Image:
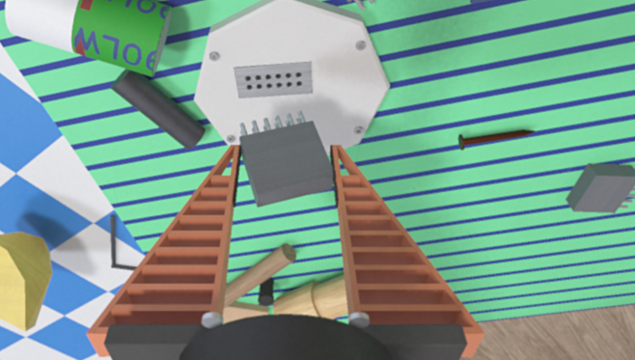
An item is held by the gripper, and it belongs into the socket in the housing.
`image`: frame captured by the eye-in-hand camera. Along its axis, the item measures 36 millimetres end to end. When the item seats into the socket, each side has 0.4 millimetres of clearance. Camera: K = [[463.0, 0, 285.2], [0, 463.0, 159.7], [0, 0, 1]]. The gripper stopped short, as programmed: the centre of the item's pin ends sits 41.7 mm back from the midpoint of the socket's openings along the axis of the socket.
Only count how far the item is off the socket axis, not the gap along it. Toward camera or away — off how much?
5.2 mm toward the camera.

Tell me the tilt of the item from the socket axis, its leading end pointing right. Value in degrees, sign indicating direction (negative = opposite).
-18

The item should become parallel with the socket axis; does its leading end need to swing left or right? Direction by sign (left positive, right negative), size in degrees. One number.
-18

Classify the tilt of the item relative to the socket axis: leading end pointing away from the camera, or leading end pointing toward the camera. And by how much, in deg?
Toward, 17°

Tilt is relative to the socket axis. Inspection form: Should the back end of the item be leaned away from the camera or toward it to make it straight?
The back end should be leaned 17° toward the camera.

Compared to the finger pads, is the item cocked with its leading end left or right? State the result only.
Left

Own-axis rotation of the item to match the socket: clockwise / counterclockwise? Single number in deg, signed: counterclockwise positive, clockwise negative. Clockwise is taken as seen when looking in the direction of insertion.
5

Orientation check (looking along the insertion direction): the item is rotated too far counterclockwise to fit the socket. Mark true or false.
False
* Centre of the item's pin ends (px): (271, 121)
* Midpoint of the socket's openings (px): (273, 81)
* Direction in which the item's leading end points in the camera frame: [-0.29, -0.81, 0.51]
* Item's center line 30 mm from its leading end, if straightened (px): (269, 167)
